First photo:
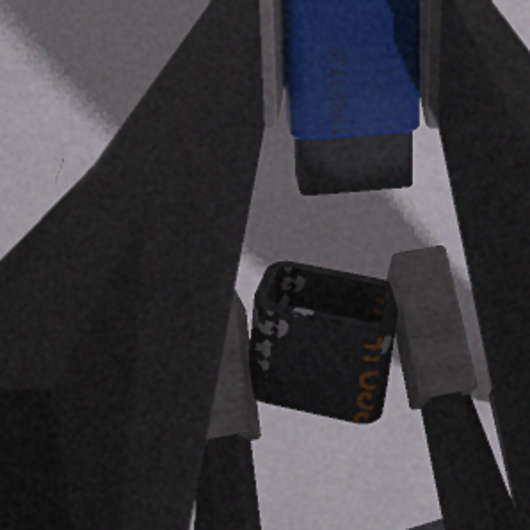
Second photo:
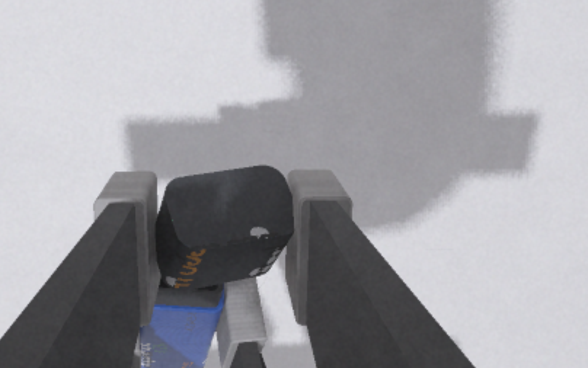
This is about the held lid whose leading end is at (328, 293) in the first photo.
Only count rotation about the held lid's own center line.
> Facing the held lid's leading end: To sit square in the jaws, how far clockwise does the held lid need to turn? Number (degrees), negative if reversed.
-17
